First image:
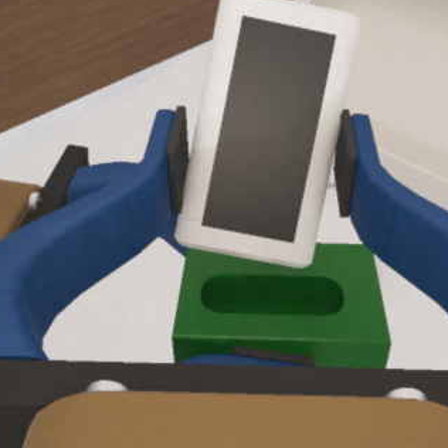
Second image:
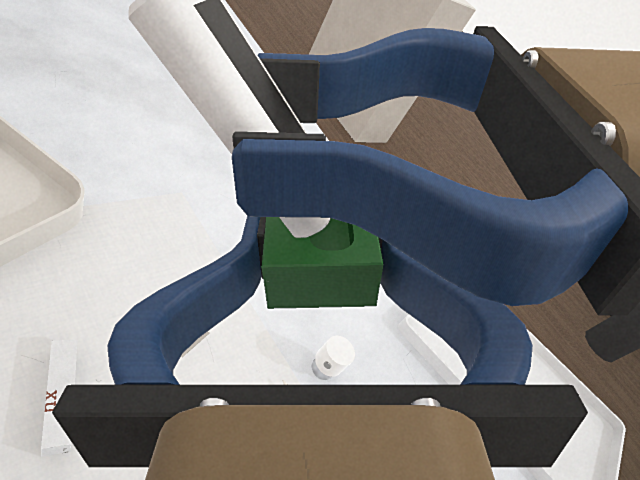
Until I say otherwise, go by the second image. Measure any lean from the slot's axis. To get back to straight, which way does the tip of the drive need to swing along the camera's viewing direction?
Away from the camera
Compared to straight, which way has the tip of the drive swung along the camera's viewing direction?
Toward the camera
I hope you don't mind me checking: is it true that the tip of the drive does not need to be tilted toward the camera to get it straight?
Yes
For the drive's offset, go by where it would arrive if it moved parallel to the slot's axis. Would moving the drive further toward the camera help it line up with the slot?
No
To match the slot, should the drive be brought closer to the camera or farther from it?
Farther
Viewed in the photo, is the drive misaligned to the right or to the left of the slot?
Left
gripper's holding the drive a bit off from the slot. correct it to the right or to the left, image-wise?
to the right
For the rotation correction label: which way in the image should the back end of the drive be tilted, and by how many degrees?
Right, 31°
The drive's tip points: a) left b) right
b
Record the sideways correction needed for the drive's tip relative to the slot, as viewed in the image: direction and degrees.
Left, 31°
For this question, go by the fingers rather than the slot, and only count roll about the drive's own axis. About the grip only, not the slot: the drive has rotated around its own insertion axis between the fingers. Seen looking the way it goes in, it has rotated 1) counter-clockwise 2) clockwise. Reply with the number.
1
